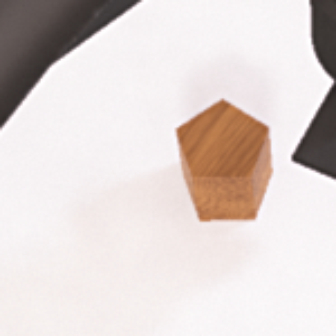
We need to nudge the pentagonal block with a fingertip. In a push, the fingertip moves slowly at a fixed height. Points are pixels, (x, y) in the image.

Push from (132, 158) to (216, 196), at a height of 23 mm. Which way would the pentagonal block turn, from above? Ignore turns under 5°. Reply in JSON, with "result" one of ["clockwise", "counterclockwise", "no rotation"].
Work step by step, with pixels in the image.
In the image, it goes mostly right.
The center of mass is at (225, 164).
The push's line passes below the center of mass.
Pushing right, below the center of mass, turns it counterclockwise.
Answer: {"result": "counterclockwise"}
